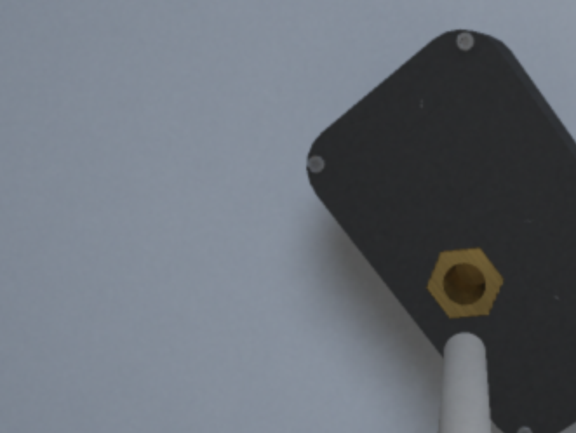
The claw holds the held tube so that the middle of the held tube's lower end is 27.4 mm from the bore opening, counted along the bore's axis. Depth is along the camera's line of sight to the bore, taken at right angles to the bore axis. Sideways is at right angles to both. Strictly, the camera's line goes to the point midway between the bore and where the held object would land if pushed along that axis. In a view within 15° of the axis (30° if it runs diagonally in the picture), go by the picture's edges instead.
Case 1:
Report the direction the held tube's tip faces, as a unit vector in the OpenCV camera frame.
[0.00, -0.33, 0.95]

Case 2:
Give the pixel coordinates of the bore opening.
(464, 284)

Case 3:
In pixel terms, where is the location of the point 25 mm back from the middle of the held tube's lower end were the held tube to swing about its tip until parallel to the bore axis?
(450, 385)

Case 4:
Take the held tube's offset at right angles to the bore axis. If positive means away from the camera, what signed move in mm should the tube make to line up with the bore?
-8 mm

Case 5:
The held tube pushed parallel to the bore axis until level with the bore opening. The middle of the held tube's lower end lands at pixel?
(477, 323)

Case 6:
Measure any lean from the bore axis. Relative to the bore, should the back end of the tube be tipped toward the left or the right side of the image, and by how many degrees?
Toward the left side, 7 degrees

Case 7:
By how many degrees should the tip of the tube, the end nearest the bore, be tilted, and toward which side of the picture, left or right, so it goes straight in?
7° to the right

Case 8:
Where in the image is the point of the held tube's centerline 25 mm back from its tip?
(464, 386)

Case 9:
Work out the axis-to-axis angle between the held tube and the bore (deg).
7
